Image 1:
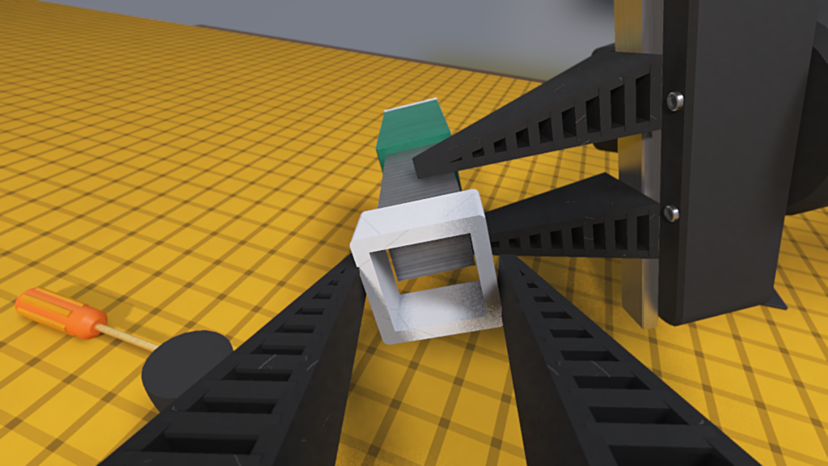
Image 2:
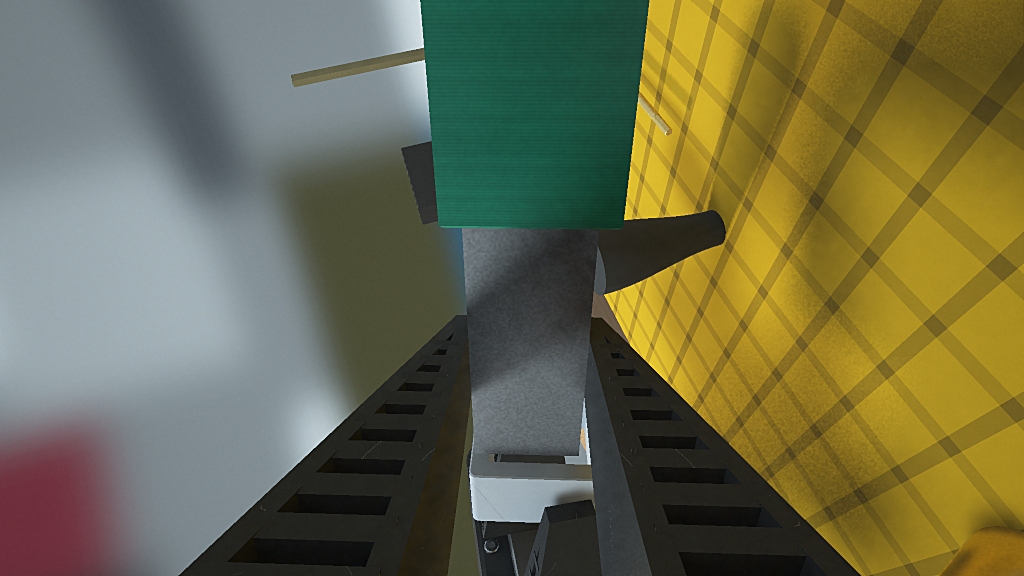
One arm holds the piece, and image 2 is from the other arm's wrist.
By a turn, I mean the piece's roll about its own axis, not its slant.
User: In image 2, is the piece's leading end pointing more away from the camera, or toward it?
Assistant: toward
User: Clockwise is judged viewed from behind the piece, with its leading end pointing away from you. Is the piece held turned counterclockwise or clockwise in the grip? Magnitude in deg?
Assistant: counterclockwise, 13 degrees
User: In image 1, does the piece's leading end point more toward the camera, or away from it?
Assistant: away
